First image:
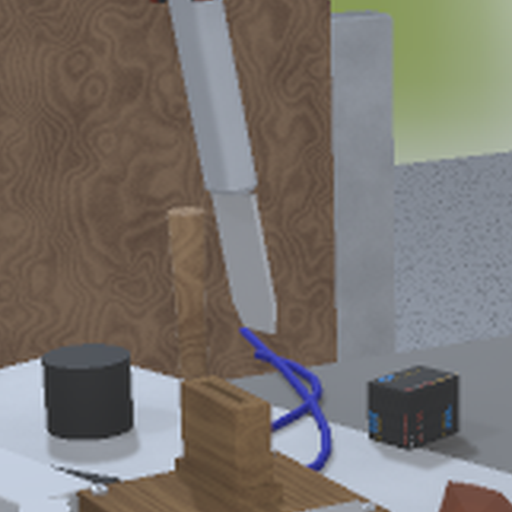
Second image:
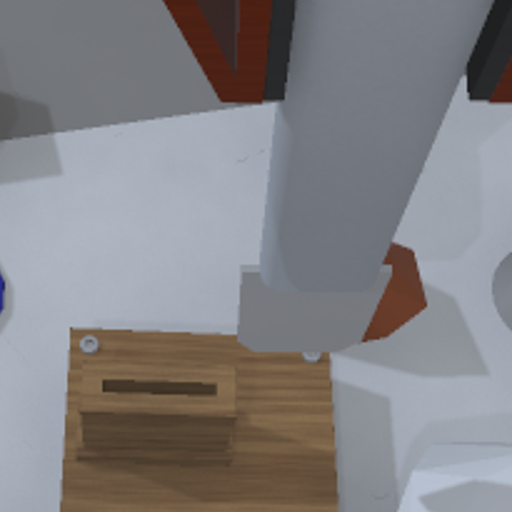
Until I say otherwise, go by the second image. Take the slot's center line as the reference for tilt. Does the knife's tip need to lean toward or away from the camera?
It needs to lean toward the camera.
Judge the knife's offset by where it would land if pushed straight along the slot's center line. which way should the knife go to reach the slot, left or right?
left
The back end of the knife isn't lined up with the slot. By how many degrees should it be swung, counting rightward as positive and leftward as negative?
+4°
